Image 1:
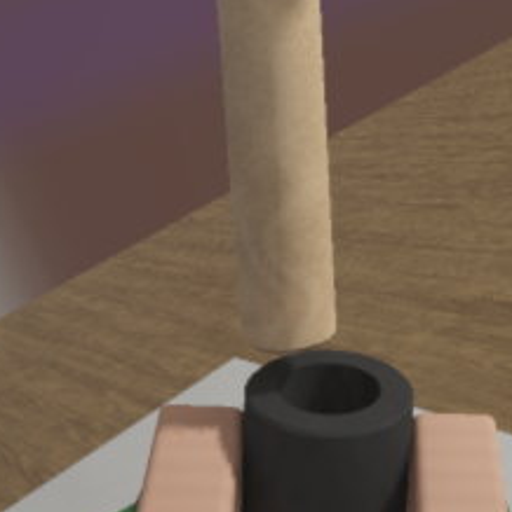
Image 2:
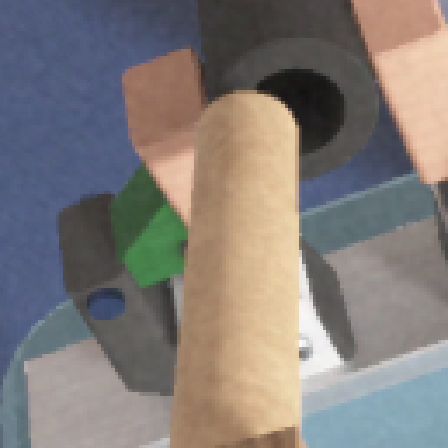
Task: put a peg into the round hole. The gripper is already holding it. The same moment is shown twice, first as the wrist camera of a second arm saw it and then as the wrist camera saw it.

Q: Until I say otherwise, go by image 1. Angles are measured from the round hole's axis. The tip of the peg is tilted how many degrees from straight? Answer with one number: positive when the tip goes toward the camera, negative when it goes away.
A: +2°
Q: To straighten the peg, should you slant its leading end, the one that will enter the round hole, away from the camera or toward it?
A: away
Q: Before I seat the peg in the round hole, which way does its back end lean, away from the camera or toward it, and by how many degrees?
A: Away from the camera, by 2 degrees.
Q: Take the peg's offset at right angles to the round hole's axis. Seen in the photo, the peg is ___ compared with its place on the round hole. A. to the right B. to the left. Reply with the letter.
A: B
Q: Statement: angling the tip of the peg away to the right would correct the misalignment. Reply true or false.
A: false
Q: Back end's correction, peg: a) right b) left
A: a
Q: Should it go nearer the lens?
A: Yes
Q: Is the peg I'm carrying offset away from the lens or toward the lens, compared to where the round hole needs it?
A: It's offset away from the lens.
